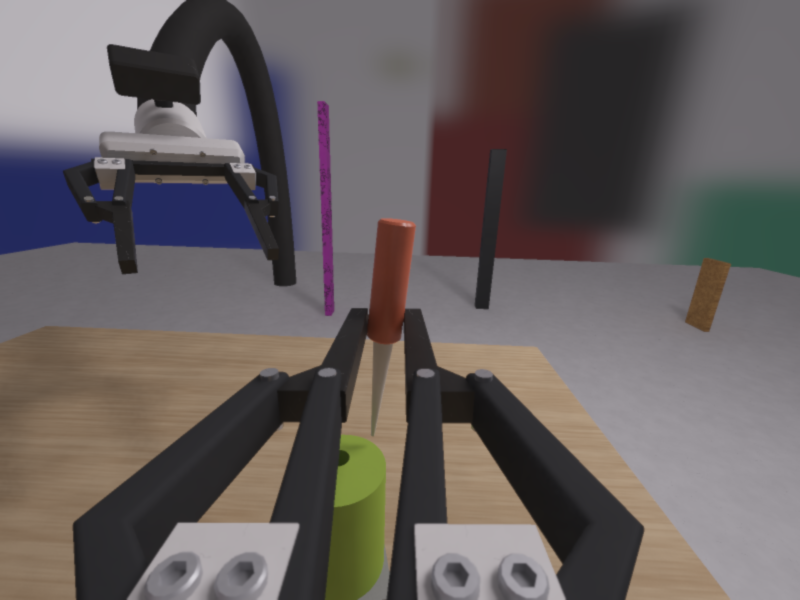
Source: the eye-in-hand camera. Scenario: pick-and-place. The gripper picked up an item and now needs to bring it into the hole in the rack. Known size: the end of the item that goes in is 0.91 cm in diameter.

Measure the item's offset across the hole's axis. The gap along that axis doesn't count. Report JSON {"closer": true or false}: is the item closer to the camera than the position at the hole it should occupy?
{"closer": false}
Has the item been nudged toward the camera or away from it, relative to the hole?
Away from it
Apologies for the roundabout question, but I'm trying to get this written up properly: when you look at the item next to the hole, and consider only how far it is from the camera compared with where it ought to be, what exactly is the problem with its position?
It's too far from the camera
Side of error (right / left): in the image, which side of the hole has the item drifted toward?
Right
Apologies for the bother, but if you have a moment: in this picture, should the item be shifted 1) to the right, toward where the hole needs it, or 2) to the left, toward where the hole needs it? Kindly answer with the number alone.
2
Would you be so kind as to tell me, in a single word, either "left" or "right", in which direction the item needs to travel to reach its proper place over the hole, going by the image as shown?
left
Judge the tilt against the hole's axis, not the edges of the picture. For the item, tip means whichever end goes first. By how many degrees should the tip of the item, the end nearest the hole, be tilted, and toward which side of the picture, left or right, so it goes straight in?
5° to the right
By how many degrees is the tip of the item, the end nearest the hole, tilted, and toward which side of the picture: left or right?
5° to the left
